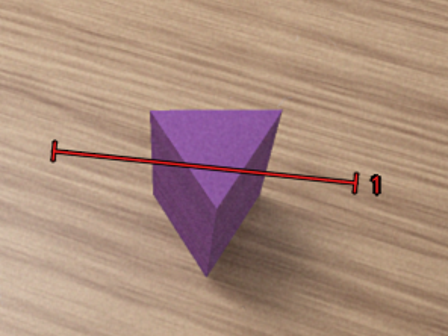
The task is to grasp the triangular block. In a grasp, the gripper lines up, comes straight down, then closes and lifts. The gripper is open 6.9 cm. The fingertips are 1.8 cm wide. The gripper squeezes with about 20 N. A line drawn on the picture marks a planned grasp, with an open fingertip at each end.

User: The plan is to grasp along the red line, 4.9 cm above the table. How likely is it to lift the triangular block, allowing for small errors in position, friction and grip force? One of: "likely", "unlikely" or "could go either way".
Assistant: unlikely
